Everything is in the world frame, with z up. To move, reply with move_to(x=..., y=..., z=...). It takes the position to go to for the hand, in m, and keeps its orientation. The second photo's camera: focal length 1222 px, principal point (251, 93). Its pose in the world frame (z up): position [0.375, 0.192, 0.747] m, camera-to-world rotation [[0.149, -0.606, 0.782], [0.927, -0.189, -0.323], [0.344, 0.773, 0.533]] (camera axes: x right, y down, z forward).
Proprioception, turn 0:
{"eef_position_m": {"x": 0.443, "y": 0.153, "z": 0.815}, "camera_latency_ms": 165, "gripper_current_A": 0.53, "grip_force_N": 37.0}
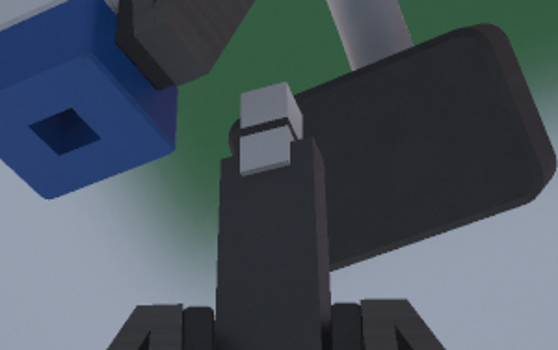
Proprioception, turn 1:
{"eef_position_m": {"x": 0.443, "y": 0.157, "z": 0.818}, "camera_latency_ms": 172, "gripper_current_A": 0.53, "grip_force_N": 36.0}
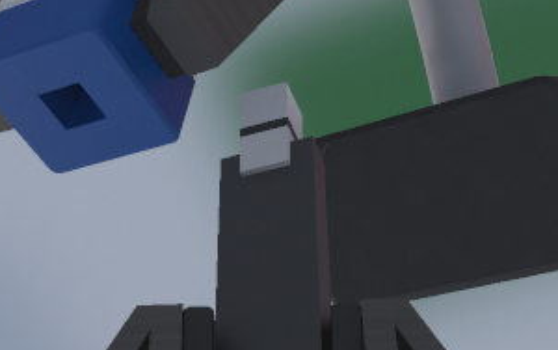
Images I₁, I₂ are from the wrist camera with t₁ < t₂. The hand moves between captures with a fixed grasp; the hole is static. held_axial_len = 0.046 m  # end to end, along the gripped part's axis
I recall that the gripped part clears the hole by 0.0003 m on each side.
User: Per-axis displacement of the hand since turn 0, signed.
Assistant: {"x": 0.000, "y": 0.004, "z": 0.003}
